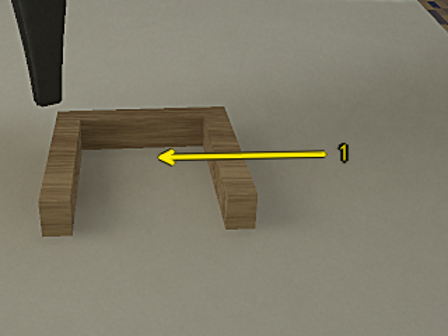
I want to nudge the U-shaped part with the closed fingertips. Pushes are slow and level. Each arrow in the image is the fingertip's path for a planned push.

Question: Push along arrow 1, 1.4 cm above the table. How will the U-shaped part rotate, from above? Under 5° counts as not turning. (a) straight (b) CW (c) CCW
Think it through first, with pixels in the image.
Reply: The push goes from (323, 154) to (161, 157).
In the image, it goes mostly left.
The center of mass is at (144, 153). Projected to the push's height, it's at (144, 147).
The push's line passes below the center of mass.
Pushing left, below the center of mass, turns it clockwise.
Answer: b
